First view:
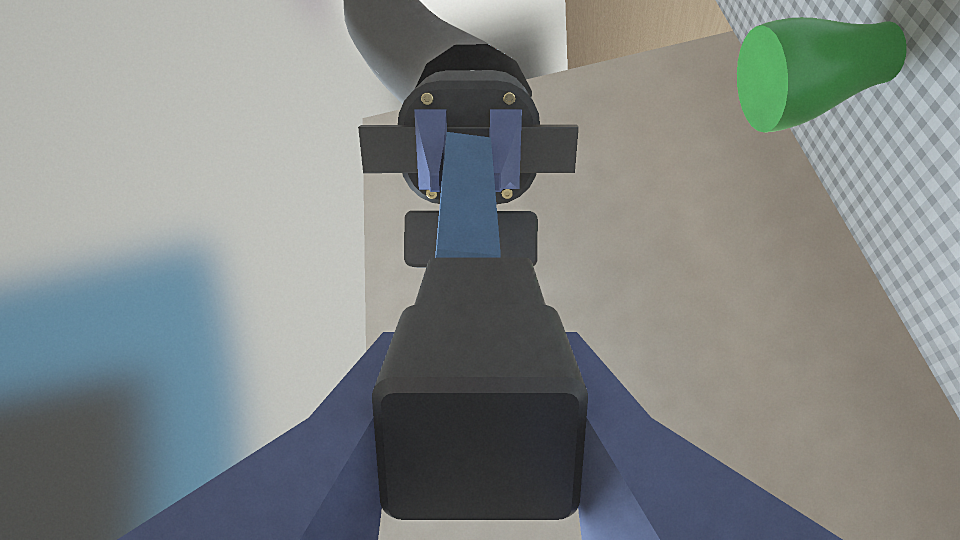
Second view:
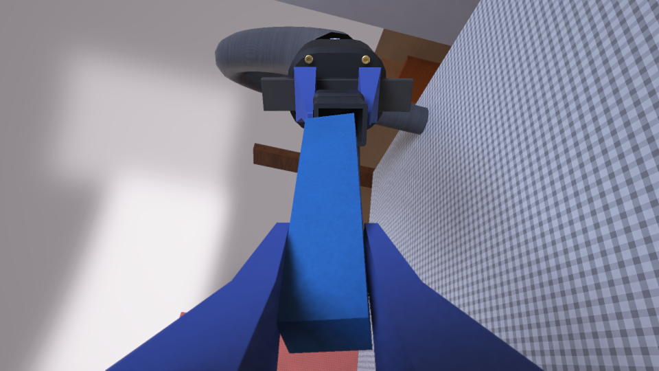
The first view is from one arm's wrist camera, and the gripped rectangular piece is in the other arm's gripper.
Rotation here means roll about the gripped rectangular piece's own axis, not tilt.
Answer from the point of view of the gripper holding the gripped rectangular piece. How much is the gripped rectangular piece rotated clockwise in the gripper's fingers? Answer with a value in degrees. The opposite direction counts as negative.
-8.4
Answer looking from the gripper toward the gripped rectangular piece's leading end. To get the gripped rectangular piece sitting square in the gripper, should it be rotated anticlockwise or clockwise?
clockwise
